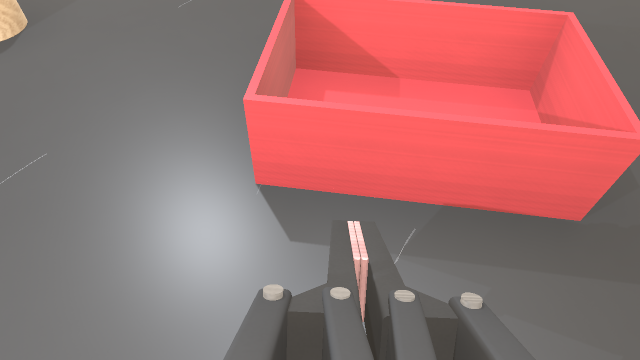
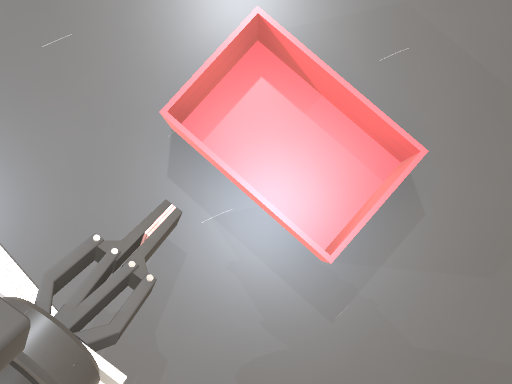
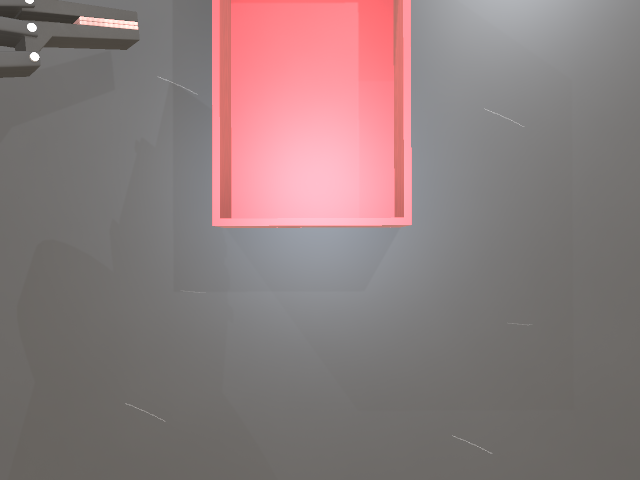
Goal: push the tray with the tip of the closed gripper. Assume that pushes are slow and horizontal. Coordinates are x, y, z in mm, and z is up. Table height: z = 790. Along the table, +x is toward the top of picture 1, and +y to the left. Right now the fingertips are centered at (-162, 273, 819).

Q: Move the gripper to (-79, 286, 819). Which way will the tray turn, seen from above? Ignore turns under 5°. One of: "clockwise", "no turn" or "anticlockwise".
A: clockwise

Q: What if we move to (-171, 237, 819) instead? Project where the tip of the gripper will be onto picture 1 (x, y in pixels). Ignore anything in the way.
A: (450, 268)

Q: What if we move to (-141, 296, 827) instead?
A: (292, 190)

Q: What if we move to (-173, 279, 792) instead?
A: (331, 305)

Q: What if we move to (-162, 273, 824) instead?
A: (352, 240)

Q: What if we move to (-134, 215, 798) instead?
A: (469, 220)

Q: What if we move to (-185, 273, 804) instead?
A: (351, 321)
